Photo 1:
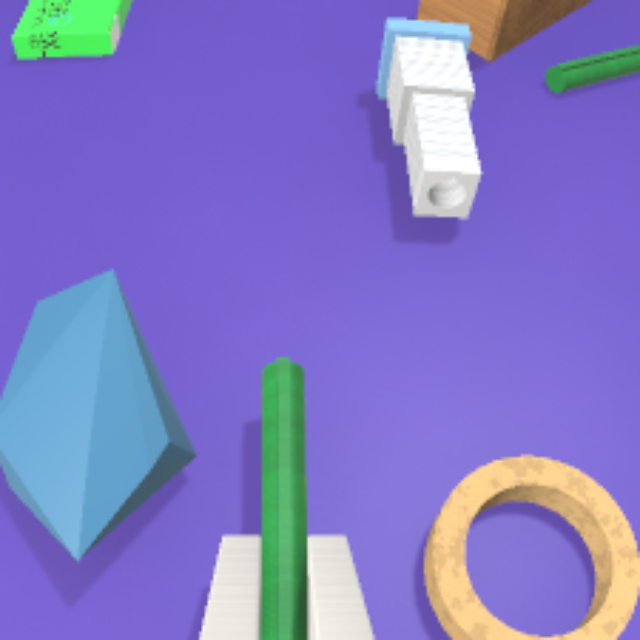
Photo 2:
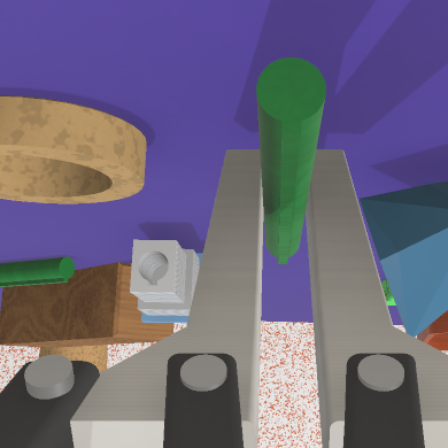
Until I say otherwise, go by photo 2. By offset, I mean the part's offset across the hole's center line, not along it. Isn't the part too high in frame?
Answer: No

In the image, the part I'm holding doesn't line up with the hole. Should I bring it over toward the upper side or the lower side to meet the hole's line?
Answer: upper

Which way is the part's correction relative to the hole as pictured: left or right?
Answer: Left
